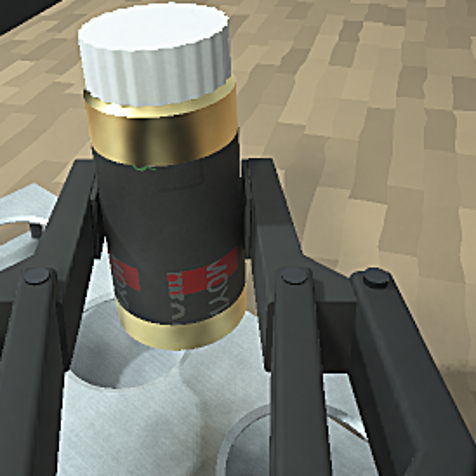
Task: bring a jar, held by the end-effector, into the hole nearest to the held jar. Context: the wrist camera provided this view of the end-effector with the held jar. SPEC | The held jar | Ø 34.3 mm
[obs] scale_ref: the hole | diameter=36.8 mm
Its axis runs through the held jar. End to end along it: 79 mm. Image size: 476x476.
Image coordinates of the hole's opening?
[125, 336]
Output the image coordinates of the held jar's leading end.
[182, 308]
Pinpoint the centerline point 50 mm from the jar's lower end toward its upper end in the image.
[165, 141]
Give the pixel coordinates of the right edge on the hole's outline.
[187, 330]
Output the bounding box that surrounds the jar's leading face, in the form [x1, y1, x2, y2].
[126, 271, 239, 350]
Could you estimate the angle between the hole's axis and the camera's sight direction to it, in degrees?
47°
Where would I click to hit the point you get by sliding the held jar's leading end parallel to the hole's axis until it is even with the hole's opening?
[185, 358]
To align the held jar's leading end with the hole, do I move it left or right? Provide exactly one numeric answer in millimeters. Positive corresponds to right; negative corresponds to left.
-17
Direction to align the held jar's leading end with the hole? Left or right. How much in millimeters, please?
left, 17 mm
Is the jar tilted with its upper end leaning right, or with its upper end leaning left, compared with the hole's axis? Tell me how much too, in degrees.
left, 2°
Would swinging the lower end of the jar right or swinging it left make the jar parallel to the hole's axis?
left
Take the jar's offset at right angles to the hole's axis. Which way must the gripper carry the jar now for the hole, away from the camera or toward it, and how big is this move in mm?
Away from the camera, 11 mm.
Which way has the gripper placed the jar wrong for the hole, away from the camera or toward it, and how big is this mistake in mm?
Toward the camera, 11 mm.
